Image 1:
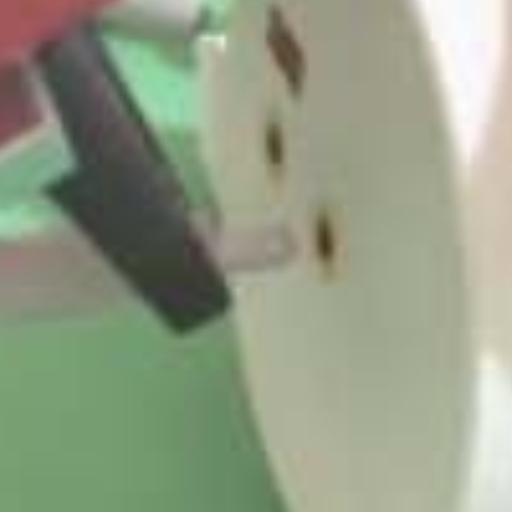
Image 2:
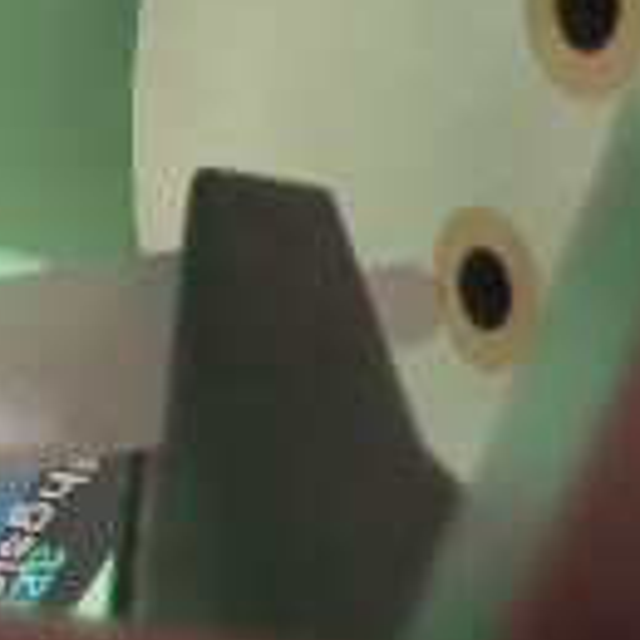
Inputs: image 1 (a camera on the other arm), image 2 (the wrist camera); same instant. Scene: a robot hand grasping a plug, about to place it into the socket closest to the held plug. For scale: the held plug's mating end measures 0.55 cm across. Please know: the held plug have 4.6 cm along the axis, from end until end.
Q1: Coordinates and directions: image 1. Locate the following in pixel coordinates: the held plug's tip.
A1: (289, 245)
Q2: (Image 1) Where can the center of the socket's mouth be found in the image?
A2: (325, 240)
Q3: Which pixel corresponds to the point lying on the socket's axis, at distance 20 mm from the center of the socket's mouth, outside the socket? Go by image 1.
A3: (180, 260)
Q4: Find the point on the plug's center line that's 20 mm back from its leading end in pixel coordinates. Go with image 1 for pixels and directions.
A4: (143, 263)
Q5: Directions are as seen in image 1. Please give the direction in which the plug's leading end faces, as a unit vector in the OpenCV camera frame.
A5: [0.97, -0.15, 0.19]
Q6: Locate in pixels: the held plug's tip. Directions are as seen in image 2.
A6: (426, 301)
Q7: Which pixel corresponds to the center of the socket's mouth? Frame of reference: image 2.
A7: (484, 289)
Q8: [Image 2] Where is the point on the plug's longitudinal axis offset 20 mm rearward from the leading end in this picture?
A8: (168, 346)
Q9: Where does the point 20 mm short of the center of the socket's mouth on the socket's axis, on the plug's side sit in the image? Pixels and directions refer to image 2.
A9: (236, 338)
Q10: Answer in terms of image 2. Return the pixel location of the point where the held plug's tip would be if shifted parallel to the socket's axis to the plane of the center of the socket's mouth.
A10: (484, 289)
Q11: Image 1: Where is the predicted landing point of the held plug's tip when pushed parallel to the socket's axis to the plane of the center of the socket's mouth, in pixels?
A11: (325, 240)
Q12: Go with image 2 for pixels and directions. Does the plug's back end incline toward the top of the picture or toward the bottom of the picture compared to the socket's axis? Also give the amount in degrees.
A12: 0.9° up
